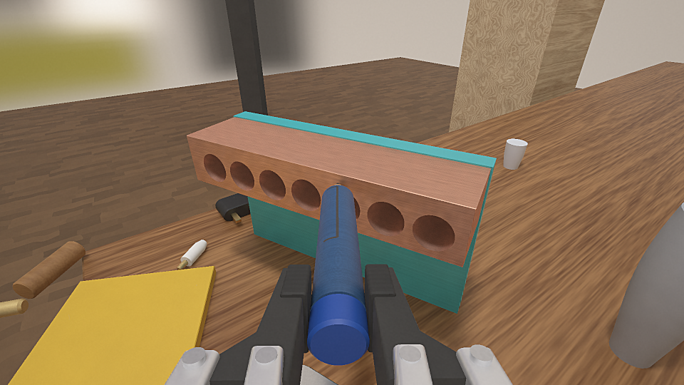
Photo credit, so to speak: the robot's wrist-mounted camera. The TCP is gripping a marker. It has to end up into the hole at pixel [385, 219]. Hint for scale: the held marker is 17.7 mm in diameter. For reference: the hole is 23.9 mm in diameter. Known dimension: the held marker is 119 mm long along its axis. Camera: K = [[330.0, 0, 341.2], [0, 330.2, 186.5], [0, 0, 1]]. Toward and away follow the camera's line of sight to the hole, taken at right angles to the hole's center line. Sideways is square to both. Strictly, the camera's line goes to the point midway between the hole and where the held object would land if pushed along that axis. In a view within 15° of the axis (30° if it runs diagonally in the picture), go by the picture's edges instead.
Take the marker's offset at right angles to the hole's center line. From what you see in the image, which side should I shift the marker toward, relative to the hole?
The right
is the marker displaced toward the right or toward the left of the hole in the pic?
toward the left
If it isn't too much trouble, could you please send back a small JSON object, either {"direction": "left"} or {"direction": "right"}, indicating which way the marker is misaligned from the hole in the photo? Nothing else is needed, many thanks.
{"direction": "left"}
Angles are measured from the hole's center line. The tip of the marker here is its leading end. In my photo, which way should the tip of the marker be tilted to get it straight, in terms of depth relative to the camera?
Toward the camera
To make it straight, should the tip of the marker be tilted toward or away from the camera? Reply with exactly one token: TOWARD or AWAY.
TOWARD
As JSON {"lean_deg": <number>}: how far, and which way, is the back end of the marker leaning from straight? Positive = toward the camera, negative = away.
{"lean_deg": 24}
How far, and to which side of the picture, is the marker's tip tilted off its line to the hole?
20° to the left
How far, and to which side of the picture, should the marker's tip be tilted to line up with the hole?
20° to the right
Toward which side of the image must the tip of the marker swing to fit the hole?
Right
